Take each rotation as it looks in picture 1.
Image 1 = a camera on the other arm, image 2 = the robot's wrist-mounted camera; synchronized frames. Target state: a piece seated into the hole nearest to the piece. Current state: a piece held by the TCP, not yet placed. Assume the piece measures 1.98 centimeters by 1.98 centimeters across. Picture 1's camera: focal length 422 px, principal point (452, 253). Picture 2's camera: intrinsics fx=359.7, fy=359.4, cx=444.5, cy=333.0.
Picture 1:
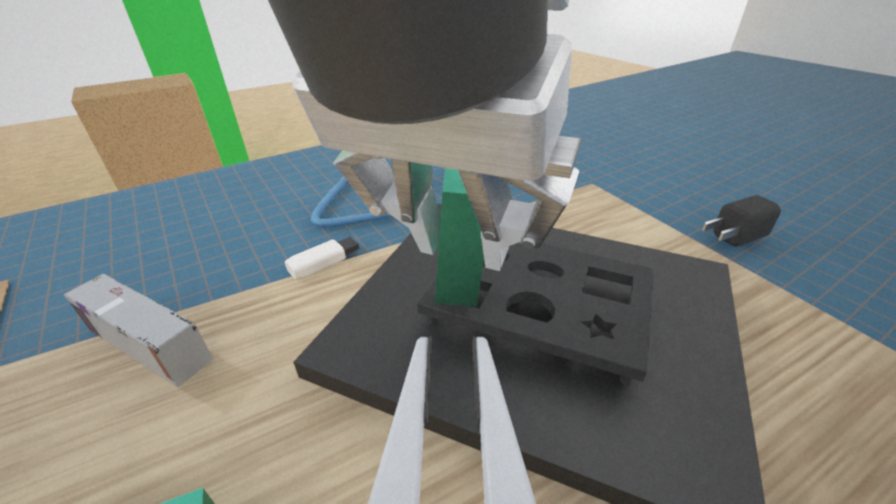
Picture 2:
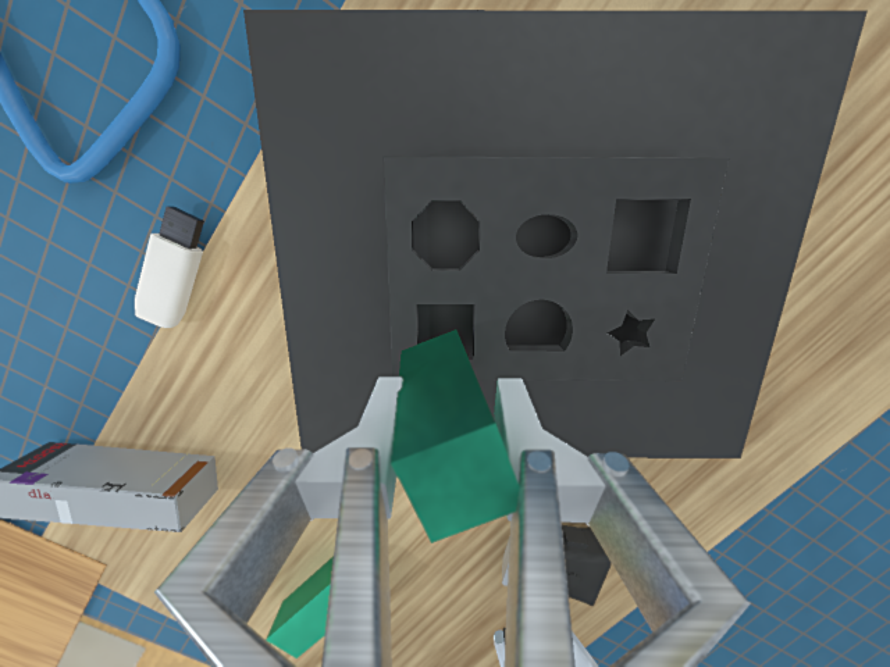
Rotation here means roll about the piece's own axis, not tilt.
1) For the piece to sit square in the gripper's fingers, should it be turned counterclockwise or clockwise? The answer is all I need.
clockwise
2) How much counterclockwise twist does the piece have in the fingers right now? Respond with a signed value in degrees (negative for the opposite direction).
+21
